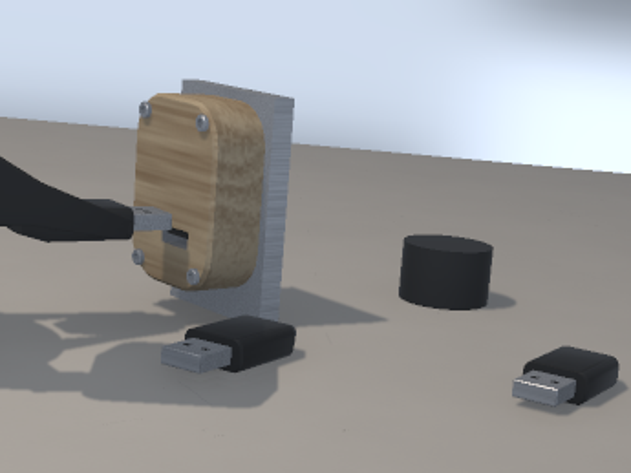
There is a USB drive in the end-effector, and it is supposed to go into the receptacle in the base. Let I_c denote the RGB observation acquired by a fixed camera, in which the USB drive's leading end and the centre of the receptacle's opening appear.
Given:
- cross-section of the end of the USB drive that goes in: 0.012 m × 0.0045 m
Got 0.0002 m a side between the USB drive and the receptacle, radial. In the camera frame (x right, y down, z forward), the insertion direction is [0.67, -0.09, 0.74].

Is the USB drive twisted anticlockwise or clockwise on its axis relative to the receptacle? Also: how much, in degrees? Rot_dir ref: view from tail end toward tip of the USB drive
0°

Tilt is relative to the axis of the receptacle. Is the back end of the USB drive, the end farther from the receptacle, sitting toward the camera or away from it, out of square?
Away from it

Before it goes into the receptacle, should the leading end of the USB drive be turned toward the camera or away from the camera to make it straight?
away

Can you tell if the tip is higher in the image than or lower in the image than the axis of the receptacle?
Higher

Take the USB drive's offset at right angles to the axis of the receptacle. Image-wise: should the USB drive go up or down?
Down
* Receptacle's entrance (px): (174, 237)
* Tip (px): (162, 218)
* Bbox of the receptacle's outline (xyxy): [161, 223, 188, 250]
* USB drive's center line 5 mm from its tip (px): (144, 218)
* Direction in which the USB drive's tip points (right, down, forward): [0.76, -0.07, 0.65]
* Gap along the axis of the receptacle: 4.5 mm
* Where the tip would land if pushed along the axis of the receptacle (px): (176, 217)
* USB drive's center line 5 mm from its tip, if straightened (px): (146, 218)
